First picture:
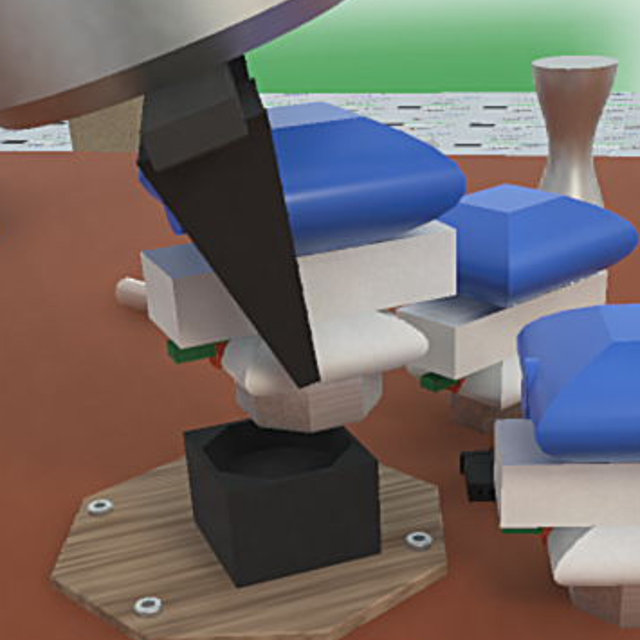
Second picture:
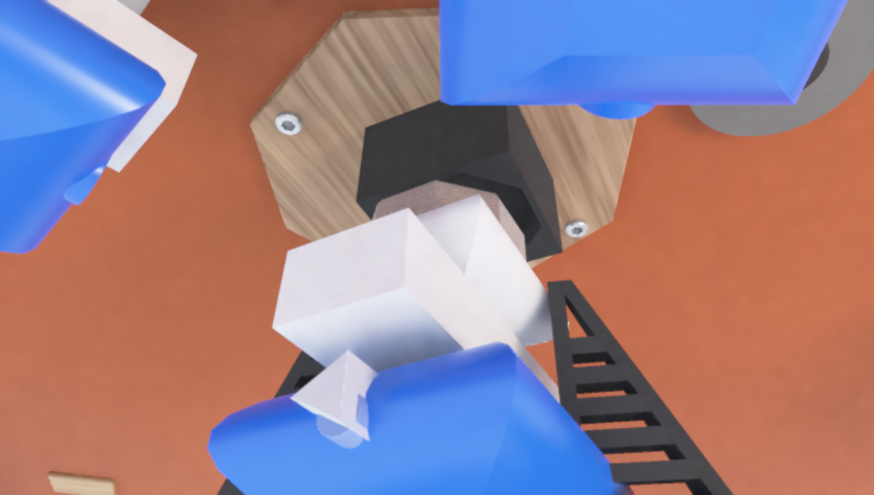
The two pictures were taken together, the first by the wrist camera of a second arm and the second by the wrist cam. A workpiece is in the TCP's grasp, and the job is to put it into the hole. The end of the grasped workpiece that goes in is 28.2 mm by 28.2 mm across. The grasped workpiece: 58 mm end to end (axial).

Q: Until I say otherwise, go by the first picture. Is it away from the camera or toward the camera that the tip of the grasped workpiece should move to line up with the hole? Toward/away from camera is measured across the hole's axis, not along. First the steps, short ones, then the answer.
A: The first picture: tip at x=310, y=403, hole at x=277, y=445
The second picture: tip at x=443, y=233, hole at x=463, y=228
Let g be the gap along the axis, d the offset away from the first picture's camera, and s the offset to the right in the first picture
s ≈ 7.5 mm
In the first picture it looks 8.1 mm out along the axis: 0.91 g + 0.42 d - 0.01 s = 8.1
In the second picture it looks -3.9 mm across the axis (right is positive): -1.0 d - 0.09 s = -3.9
Solving: g = 7.5 mm, d = 3.2 mm
Final answer: Toward

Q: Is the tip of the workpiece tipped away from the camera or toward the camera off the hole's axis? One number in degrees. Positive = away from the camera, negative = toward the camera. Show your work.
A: Tip at x=310, y=403
50 mm back along its center line: x=293, y=157
If it were straight, that would be at x=293, y=157
The difference has a component of 0.0 px away from the camera
At about 1.16 px/mm, that's 0.0 / 1.16 = 0.0 mm
Its tail end leans asin(0.0 / 50) = 0° that way
Final answer: 0

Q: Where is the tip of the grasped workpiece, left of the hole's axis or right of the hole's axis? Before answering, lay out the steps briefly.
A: Tip at x=310, y=403, hole at x=277, y=445
Gap along the axis ≈ 7.5 mm
Pushed straight in, it lands at x=312, y=436
Its miss has a component of 35.5 px right
Scale that way ≈ 4.73 px/mm
Offset = 35.5 / 4.73 = 7.5 mm
Final answer: Right
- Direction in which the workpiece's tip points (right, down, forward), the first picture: [0.04, 0.85, 0.52]
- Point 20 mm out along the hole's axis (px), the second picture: x=464, y=309
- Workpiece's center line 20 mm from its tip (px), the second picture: x=442, y=322
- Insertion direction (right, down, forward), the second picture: [0.02, -0.78, 0.63]
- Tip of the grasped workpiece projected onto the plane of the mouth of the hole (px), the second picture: x=443, y=204

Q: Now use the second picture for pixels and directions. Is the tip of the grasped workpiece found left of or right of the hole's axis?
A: Left
